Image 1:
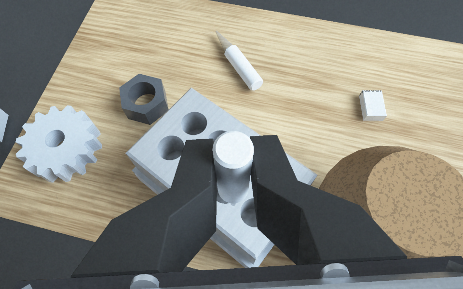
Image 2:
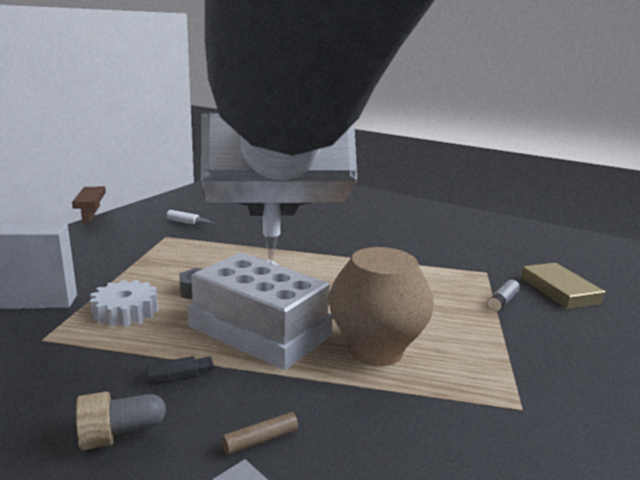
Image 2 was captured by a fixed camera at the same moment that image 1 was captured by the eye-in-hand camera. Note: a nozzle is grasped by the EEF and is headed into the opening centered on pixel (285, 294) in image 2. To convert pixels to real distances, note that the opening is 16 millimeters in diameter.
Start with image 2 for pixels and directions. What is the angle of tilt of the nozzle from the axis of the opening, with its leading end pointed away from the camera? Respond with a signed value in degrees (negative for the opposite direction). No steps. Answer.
0
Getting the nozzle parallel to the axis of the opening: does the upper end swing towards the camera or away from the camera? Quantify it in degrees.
0°
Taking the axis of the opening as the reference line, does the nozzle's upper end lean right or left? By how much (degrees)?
1° right
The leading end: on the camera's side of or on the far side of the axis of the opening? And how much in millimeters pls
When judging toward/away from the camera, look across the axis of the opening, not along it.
2.3 mm to the camera's side
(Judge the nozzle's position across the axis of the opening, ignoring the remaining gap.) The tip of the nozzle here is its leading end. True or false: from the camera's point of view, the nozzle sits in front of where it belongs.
True
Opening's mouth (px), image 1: [255, 212]
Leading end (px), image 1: [233, 204]
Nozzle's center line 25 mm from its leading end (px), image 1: [233, 188]
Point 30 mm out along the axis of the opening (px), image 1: [258, 197]
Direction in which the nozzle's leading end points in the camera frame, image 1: [0.01, 0.42, 0.91]
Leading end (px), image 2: [270, 264]
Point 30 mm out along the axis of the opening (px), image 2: [286, 258]
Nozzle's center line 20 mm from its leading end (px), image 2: [271, 239]
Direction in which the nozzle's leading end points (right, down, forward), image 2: [-0.06, 0.93, 0.37]
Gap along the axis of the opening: 26.3 mm
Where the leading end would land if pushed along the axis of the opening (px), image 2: [270, 295]
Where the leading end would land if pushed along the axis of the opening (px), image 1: [233, 216]
